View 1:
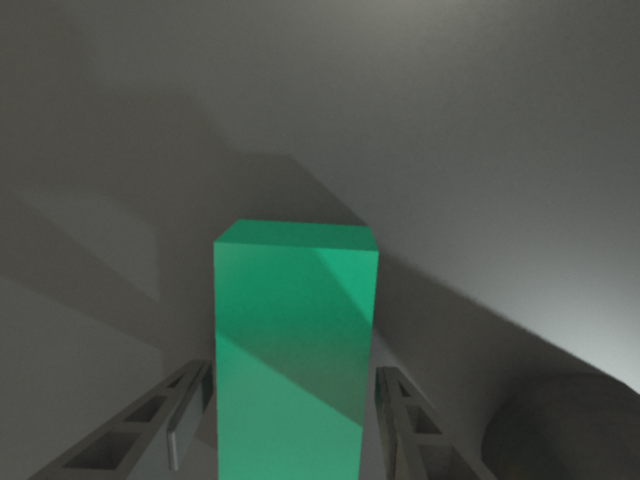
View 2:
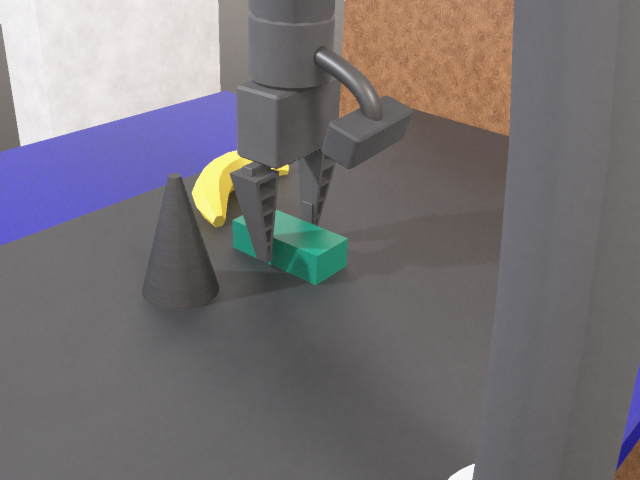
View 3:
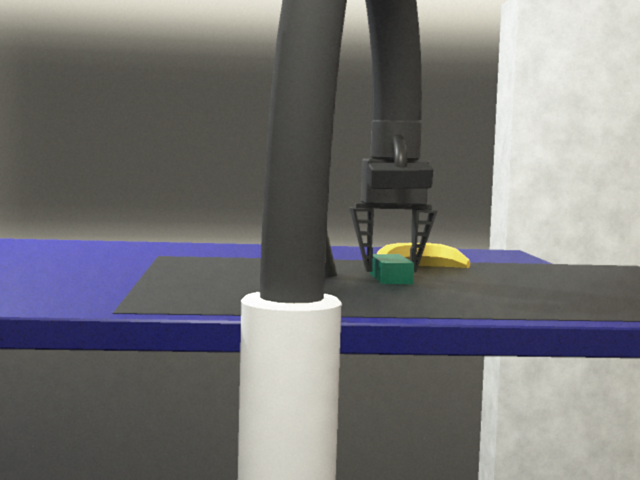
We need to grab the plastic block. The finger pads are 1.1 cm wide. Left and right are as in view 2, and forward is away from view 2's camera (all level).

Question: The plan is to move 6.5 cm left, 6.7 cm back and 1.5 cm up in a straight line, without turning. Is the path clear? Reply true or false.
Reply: false
